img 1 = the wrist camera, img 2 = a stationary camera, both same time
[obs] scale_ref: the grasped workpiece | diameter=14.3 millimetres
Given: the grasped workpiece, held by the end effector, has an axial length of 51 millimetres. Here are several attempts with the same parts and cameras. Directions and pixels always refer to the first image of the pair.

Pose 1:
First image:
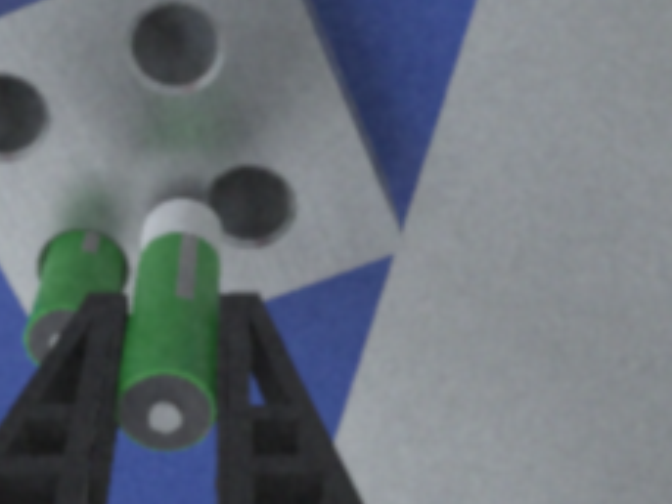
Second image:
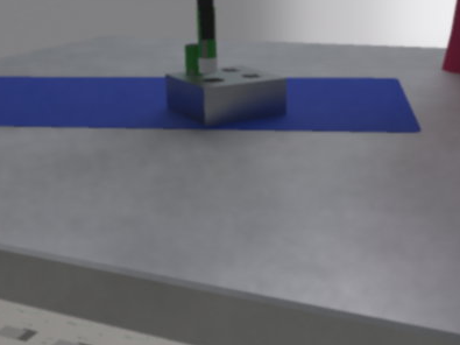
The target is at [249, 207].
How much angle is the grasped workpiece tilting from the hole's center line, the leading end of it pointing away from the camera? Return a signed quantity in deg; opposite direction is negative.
-1
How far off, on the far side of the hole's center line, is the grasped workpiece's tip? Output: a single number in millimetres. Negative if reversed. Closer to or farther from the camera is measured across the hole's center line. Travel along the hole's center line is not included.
+3.5
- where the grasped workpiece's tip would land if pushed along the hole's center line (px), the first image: [183, 222]
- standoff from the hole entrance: 4.1 mm

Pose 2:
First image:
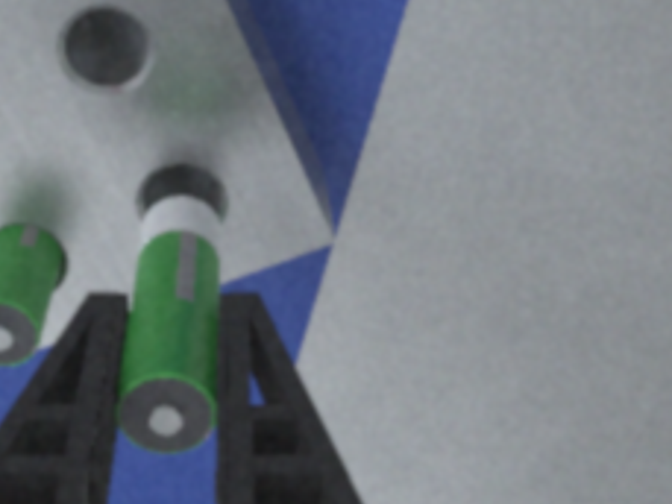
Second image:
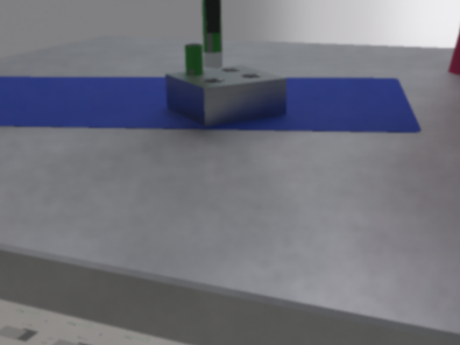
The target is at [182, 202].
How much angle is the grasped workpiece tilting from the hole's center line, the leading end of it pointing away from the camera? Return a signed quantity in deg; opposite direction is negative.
0
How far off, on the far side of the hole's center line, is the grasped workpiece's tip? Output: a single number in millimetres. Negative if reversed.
-0.2
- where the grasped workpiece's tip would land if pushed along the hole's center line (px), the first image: [183, 202]
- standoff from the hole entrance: 10.3 mm

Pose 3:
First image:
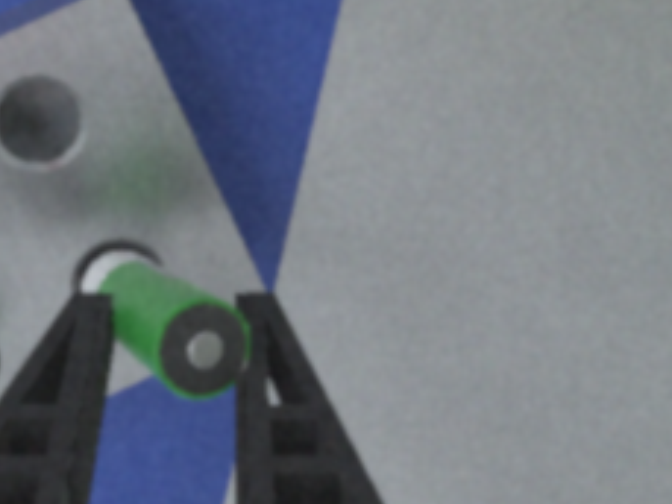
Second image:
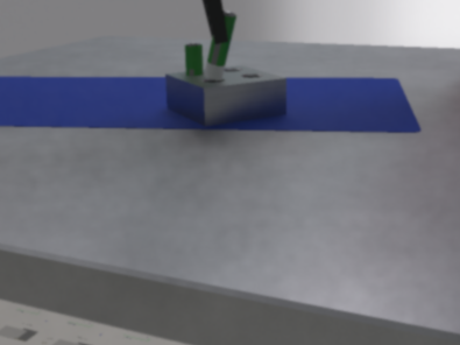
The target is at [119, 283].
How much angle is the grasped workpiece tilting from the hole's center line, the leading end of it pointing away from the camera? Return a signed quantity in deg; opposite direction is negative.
+12
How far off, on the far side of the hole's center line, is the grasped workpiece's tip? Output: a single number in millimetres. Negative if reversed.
+0.2
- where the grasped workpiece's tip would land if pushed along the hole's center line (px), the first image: [119, 284]
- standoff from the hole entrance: 2.7 mm

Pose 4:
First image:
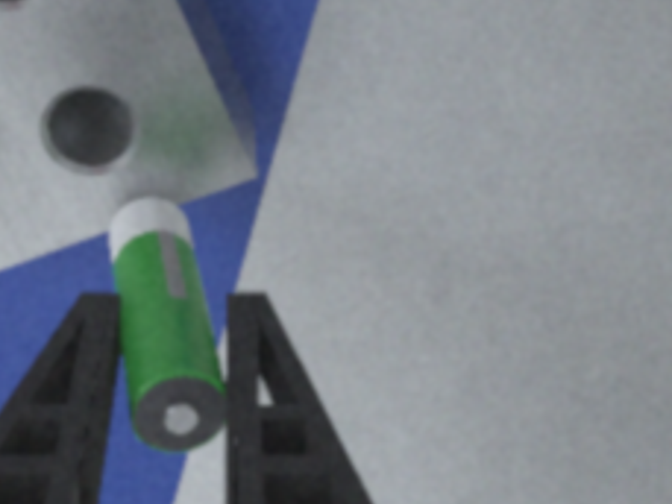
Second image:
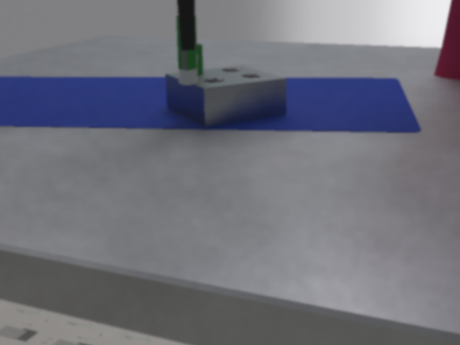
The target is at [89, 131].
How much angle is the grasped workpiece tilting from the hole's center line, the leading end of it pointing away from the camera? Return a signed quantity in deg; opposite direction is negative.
+2
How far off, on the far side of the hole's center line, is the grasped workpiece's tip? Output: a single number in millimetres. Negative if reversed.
+17.1
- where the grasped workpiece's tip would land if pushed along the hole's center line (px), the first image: [149, 228]
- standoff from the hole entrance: 1.2 mm
